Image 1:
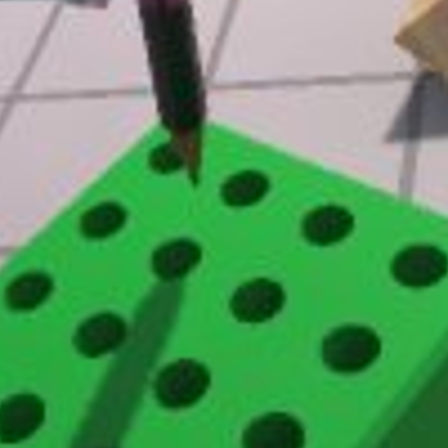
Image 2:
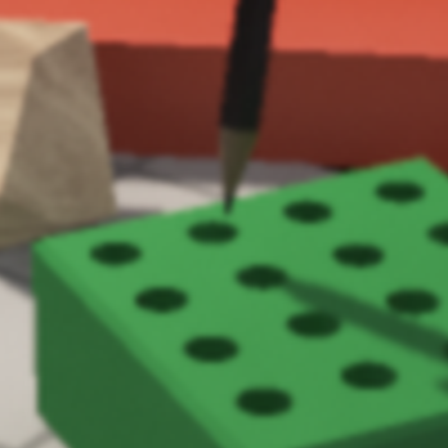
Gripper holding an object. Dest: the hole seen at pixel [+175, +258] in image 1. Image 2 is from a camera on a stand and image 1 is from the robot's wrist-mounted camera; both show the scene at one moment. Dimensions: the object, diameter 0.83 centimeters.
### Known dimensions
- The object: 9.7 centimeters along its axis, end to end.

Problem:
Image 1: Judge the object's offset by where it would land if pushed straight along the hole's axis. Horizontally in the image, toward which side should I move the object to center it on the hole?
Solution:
The left.
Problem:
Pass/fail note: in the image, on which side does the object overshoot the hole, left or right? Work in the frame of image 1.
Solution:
Right
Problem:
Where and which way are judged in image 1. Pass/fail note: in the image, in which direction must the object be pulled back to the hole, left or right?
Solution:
Left
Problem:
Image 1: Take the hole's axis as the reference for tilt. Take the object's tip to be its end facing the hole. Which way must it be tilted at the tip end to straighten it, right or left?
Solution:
right
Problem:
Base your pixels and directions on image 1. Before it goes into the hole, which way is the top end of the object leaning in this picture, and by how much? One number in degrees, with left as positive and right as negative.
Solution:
-6.6°
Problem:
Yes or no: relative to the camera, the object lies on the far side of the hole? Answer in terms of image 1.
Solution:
Yes
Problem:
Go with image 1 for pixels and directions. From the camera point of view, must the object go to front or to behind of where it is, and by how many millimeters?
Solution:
To front, 6.9 mm
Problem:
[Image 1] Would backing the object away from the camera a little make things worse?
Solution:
Yes
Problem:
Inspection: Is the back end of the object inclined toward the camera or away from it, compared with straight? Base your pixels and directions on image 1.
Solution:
The back end is inclined 6.5° toward the camera.
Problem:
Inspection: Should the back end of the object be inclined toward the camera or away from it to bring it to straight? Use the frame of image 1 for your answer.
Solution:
The back end should be inclined 6.5° away from the camera.
